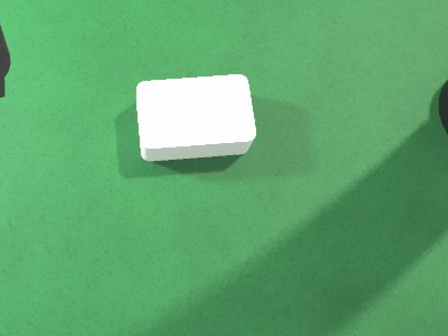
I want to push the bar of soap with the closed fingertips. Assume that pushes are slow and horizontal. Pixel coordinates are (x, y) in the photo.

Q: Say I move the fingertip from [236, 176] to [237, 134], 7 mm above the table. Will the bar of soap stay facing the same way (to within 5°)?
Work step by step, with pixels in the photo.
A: In the photo, it goes mostly up.
The center of mass is at [193, 118].
The push's line passes right of the center of mass.
Pushing up, right of the center of mass, turns it counterclockwise.
Answer: No
